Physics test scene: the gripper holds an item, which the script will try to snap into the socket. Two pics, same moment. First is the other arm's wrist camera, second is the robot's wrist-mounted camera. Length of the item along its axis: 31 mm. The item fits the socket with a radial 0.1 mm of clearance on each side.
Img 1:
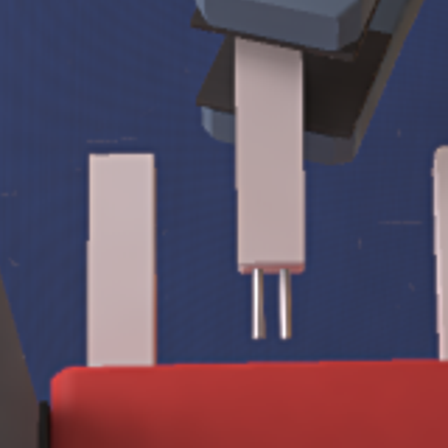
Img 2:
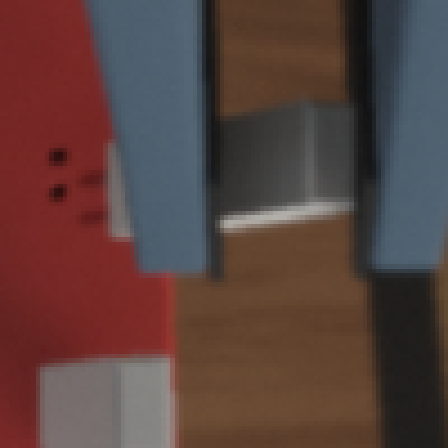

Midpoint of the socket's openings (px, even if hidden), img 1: (298, 396)
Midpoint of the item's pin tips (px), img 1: (272, 338)
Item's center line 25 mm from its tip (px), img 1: (268, 61)
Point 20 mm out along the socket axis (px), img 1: (295, 200)
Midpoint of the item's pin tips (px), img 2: (85, 200)
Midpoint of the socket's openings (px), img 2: (58, 173)
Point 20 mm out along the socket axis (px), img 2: (122, 140)
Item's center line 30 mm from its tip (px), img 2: (329, 154)
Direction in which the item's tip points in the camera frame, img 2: [-0.53, -0.02, 0.84]
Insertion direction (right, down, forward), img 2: [-0.28, -0.03, 0.96]
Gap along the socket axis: 5.6 mm
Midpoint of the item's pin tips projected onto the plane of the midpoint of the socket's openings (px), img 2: (68, 208)
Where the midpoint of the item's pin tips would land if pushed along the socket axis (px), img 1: (273, 394)

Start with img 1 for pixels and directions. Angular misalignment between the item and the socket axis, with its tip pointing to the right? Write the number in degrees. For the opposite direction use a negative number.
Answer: -0.2

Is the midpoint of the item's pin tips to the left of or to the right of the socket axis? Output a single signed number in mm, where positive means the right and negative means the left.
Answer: -2.4

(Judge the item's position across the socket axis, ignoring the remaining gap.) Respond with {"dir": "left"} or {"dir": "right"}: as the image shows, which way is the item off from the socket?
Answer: {"dir": "left"}

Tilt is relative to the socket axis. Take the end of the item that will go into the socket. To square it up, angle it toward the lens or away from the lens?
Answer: Toward the lens

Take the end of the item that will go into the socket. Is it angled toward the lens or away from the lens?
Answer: Away from the lens

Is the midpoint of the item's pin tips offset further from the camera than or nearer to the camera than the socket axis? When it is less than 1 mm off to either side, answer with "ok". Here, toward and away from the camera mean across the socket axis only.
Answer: ok

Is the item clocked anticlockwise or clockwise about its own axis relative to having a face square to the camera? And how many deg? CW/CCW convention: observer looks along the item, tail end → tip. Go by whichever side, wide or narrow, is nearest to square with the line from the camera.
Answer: Unclear from this view: probably between 23.0 degrees clockwise and 12.0 degrees anticlockwise. A closer look or another angle would help.
